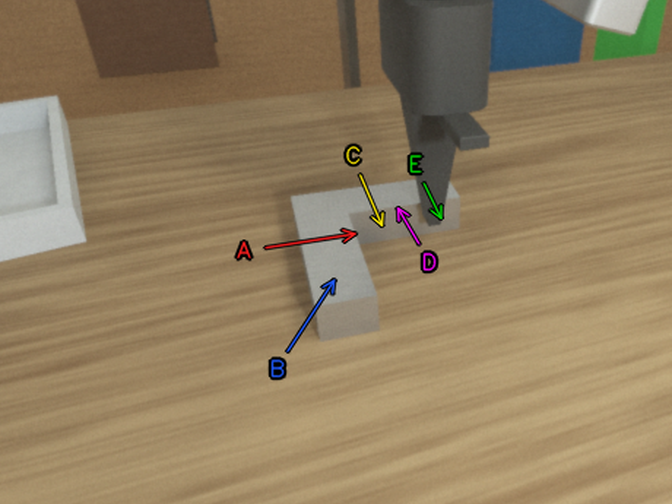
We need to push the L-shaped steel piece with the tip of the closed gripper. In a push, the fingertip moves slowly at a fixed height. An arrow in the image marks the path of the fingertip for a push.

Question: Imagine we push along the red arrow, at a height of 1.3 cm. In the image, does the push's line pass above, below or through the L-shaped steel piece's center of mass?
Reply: Through it

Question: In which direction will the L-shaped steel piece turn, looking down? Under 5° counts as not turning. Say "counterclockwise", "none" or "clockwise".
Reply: none
